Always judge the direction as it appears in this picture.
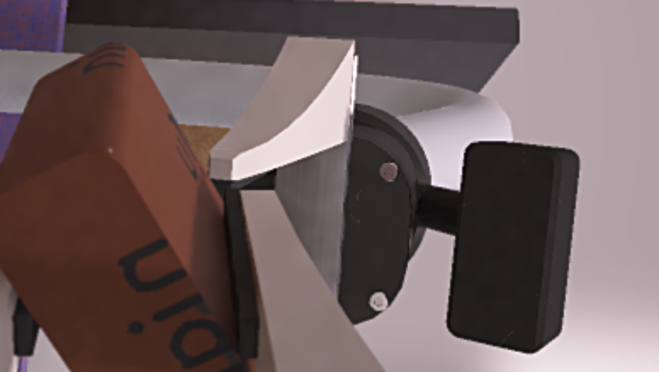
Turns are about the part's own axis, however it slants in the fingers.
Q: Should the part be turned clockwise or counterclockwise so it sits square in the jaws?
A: clockwise
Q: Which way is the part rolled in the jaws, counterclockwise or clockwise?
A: counterclockwise
